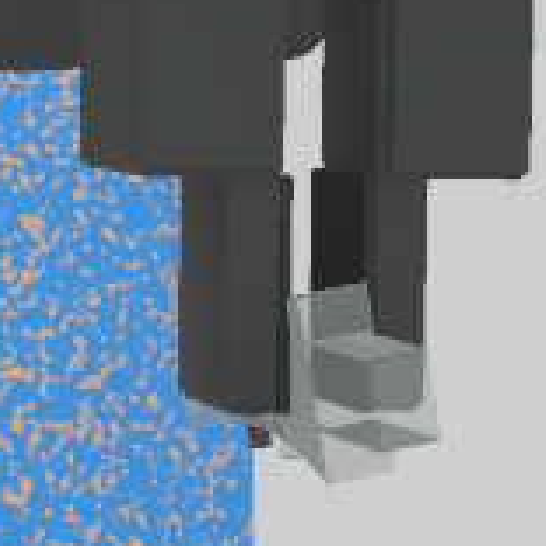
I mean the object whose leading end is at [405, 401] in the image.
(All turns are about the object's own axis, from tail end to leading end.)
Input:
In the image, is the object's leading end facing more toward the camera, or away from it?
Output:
toward
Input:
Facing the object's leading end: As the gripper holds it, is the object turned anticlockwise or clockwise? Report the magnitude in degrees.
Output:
10° anticlockwise
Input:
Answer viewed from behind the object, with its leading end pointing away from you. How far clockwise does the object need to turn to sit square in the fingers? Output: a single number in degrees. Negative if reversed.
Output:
-10
